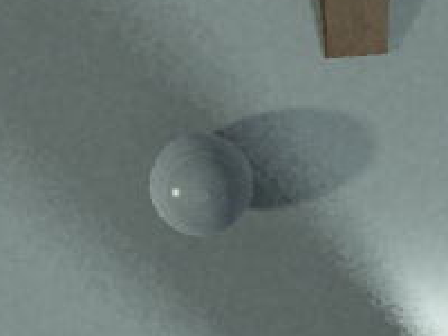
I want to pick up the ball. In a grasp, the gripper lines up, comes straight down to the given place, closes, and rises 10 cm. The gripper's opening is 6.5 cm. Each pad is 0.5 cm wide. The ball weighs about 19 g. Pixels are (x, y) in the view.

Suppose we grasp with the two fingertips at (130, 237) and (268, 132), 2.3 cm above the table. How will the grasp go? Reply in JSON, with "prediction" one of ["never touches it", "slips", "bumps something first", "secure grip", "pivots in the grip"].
{"prediction": "secure grip"}
